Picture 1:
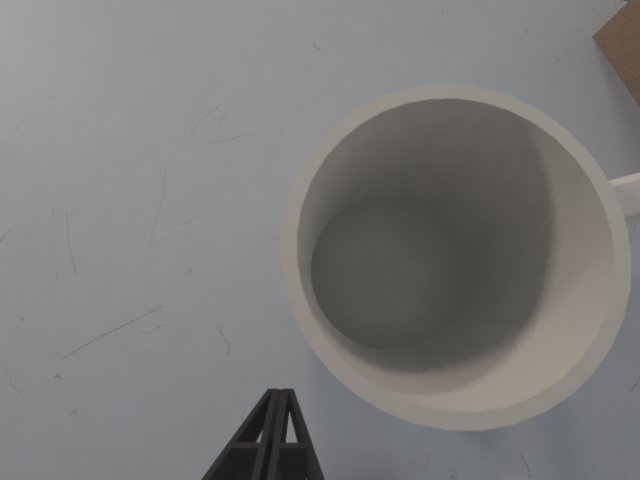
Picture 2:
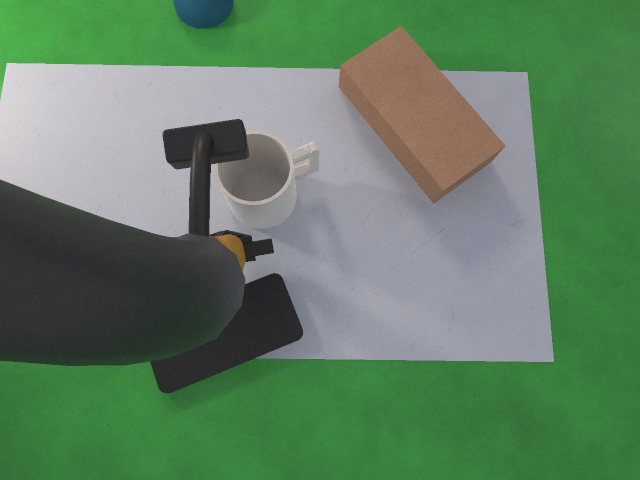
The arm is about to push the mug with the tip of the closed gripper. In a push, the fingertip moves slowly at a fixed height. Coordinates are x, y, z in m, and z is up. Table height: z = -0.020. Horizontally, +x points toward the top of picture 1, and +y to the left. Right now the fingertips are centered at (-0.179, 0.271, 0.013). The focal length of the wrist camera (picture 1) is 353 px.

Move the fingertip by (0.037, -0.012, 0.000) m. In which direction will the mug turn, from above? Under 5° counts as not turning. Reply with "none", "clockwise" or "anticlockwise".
clockwise

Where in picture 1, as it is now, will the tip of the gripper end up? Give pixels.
(316, 288)

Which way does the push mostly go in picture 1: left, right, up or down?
up
